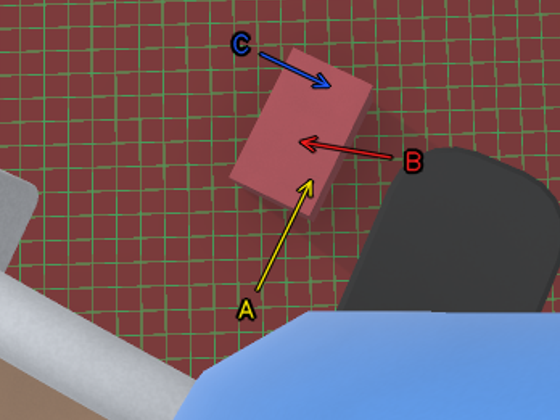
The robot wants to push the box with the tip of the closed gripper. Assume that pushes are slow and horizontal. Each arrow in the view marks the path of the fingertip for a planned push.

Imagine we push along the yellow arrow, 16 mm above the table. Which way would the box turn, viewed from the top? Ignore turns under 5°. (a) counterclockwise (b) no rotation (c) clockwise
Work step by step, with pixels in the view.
The push goes from (257, 290) to (310, 181).
In the view, it goes mostly up.
The center of mass is at (303, 137).
The push's line passes right of the center of mass.
Pushing up, right of the center of mass, turns it counterclockwise.
Answer: a
